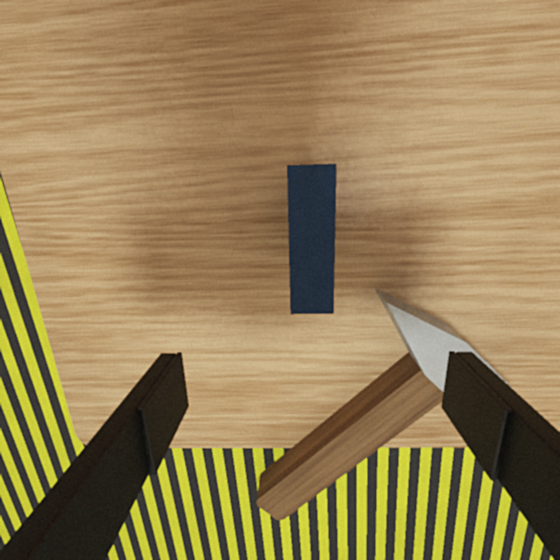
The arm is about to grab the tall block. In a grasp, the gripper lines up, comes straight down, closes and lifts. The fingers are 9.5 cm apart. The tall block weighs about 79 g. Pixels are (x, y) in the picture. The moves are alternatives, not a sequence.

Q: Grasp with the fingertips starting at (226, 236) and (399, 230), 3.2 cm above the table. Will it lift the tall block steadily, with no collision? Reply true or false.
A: true

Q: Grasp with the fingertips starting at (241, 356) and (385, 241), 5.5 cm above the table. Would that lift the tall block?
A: No

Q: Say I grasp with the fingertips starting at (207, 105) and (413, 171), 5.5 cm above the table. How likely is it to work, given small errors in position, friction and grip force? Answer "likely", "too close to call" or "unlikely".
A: unlikely
